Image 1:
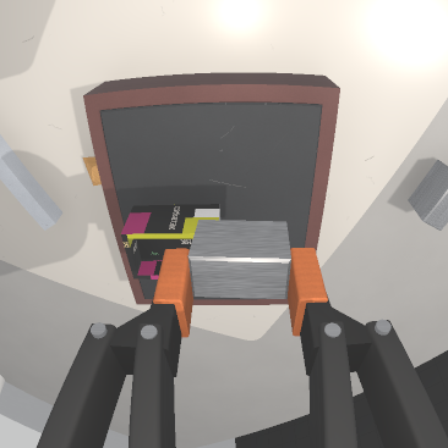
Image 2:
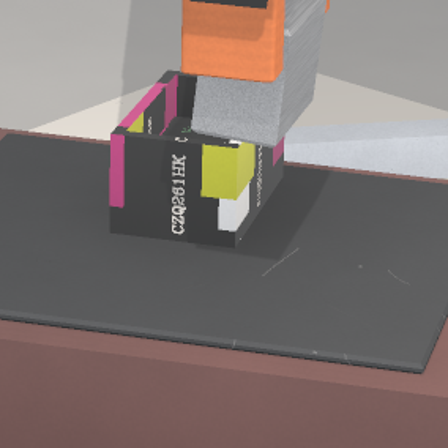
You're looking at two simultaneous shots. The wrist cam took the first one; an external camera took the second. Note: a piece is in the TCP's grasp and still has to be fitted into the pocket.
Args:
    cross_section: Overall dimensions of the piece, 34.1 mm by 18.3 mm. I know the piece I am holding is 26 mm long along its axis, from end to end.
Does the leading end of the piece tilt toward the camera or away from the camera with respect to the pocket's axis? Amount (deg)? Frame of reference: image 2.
toward, 2°
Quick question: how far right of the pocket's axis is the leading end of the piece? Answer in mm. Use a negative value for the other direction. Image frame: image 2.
11.5
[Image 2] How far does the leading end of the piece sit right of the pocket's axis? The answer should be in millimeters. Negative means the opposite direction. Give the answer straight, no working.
11.5
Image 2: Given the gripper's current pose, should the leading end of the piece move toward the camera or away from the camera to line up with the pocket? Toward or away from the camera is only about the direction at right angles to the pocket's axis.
away
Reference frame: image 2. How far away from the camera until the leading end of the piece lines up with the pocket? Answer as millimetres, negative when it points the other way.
37.4
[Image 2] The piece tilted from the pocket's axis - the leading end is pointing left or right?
left
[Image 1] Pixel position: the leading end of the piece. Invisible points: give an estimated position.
(242,238)
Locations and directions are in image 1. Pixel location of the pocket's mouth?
(172,257)
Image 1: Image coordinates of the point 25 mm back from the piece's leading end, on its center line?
(239,279)
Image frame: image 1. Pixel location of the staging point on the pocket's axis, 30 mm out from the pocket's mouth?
(162,306)
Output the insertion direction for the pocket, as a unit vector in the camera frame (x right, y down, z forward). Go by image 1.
[-0.03, -0.62, 0.78]
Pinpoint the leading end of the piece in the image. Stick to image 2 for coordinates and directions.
(253,118)
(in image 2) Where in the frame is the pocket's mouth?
(201,107)
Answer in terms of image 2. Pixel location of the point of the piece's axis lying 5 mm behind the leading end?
(255,96)
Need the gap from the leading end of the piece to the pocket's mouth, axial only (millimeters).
11.6 mm
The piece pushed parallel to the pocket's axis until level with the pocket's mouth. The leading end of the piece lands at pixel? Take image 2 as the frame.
(251,168)
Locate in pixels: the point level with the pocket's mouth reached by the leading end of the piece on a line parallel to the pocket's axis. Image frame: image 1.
(242,222)
